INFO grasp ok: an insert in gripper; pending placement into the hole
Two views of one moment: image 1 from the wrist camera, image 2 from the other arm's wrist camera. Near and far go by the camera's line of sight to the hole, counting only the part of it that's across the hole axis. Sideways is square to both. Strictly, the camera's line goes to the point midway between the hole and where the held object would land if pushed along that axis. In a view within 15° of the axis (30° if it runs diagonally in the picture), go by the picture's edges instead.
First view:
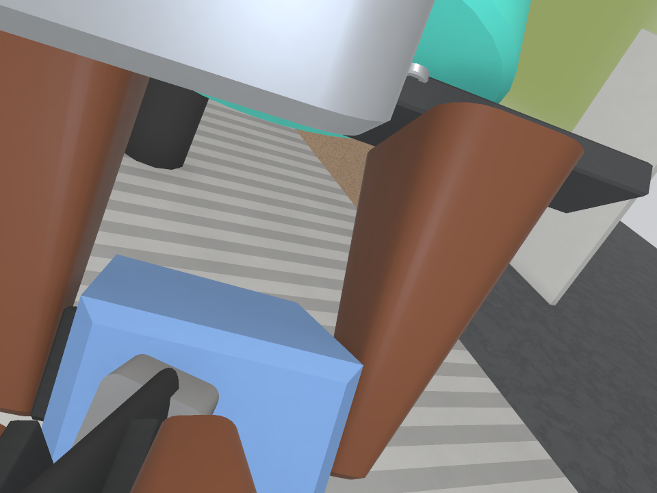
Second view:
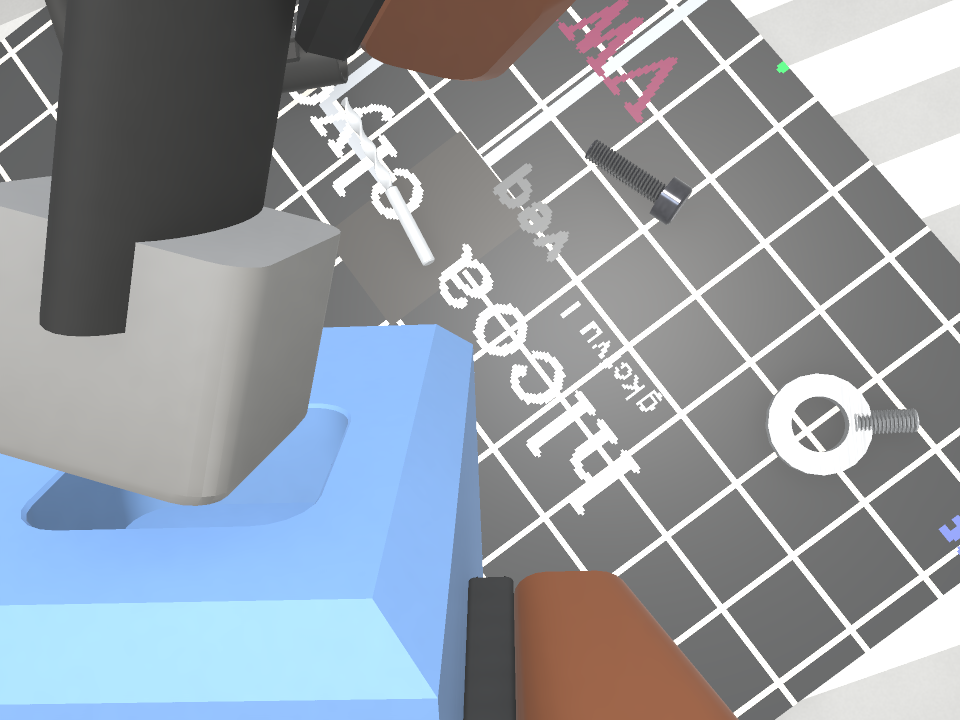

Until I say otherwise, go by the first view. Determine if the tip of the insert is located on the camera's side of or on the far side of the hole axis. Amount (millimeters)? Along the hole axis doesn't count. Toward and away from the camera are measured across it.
4.0 mm to the camera's side
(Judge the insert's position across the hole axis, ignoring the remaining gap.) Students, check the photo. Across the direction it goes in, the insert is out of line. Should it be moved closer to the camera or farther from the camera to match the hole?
Farther
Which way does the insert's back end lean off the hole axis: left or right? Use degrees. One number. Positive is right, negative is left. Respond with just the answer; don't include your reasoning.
-15.4
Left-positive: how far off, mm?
-1.2 mm
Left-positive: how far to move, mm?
1.2 mm
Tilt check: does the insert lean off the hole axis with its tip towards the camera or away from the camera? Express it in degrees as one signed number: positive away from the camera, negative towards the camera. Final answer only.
0.7
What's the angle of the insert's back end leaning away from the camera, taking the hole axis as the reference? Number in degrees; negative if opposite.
-0.7
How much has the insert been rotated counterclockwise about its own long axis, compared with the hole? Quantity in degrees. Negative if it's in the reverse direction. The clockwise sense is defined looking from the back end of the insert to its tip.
-7.4
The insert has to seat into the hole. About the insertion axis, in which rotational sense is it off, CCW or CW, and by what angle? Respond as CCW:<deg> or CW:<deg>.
CW:7.4
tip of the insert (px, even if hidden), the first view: [161, 411]
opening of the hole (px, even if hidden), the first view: [148, 434]
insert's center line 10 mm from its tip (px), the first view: [129, 446]
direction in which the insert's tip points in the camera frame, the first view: [0.02, -0.05, 1.00]
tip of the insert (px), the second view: [145, 425]
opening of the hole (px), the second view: [202, 458]
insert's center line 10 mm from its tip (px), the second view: [177, 176]
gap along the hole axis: 3.5 mm
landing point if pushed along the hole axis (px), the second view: [159, 503]
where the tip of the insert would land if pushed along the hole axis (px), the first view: [162, 400]
